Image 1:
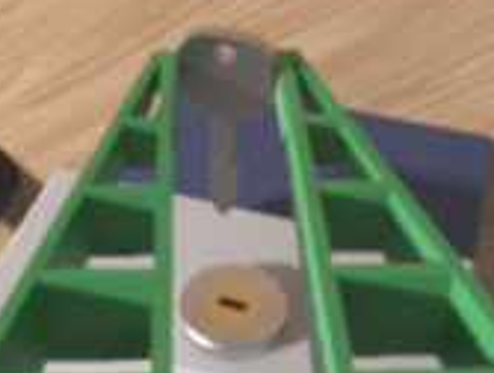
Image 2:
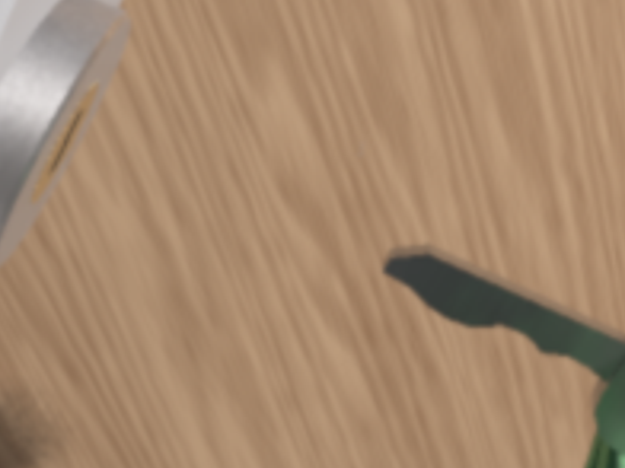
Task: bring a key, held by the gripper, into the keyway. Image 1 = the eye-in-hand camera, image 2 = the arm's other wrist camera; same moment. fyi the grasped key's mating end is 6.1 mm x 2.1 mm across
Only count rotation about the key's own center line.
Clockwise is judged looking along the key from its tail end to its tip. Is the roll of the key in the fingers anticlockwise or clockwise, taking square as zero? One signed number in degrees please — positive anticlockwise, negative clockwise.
-19
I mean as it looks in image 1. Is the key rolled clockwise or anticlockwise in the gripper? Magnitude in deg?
clockwise, 19 deg
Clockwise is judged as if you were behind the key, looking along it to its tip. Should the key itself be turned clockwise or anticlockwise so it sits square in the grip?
anticlockwise
